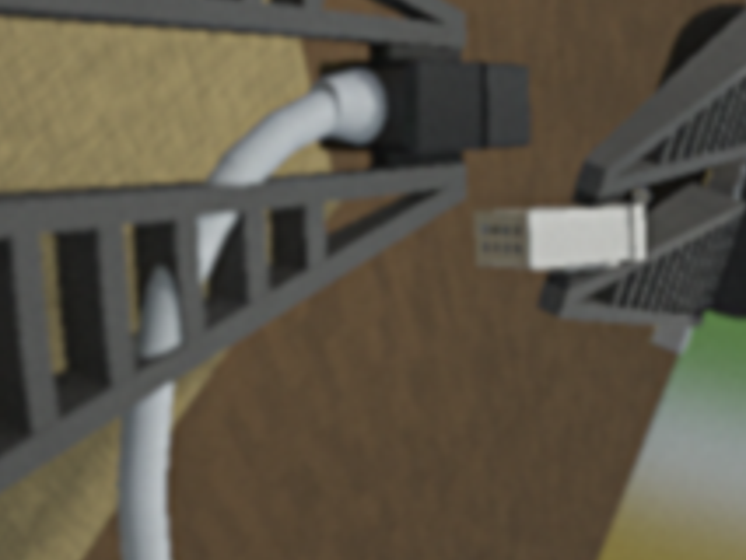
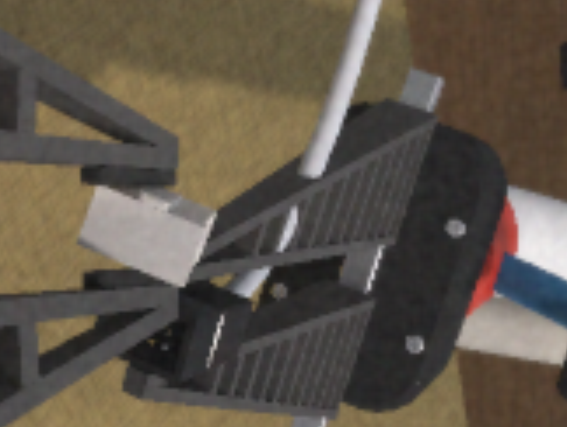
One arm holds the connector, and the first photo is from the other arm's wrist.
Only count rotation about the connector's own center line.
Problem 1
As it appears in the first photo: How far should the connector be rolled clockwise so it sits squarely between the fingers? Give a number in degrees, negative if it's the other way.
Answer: 22
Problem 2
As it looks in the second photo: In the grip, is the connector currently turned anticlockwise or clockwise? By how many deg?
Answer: 22 degrees clockwise
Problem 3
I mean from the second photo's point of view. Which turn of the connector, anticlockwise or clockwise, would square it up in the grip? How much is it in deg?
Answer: 22 degrees anticlockwise
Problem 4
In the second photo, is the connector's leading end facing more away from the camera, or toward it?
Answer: Away
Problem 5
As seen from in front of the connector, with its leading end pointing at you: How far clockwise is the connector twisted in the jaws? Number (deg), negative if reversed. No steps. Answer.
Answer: -22
